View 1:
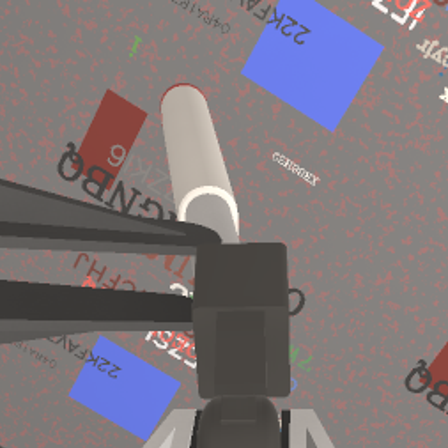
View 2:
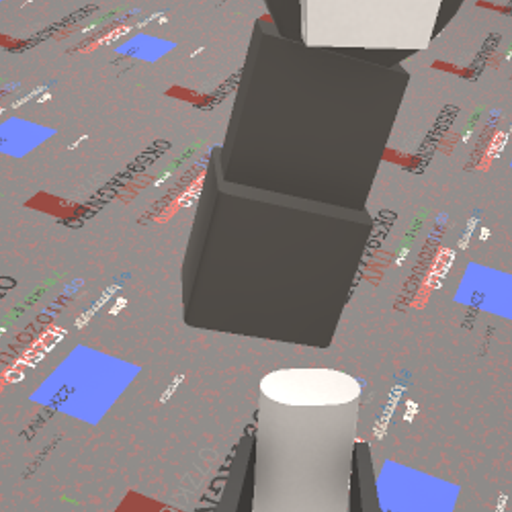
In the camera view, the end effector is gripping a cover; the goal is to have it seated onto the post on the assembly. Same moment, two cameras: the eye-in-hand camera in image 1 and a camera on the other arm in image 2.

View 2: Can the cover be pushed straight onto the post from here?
No. Swing the cover's back end 12 degrees to the left and 5 degrees further from the camera, pivoting on its leading end. Move the cover 9.7 mm to the right and 0.8 mm nearer to the camera. Then slide it straight on.

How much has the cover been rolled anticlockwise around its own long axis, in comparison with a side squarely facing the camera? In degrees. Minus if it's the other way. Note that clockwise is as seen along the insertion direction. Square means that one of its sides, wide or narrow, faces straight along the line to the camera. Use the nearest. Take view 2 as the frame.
14

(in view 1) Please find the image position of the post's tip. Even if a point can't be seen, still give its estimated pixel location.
[227, 305]

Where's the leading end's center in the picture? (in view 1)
[243, 288]

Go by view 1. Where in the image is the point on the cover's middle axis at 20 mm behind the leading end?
[242, 352]

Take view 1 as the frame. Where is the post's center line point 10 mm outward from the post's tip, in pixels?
[231, 326]

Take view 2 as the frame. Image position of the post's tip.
[310, 386]

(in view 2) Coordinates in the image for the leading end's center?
[253, 307]

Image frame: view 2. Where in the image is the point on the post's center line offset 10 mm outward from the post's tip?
[315, 328]

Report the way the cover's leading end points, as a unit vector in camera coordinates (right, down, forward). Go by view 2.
[-0.31, 0.85, 0.42]

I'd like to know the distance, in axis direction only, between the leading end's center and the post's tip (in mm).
12.4 mm

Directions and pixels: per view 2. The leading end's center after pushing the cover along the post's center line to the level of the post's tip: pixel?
[248, 379]

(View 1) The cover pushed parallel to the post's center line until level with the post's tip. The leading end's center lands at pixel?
[236, 263]

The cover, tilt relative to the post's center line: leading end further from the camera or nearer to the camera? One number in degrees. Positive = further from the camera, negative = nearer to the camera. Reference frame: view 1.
-10
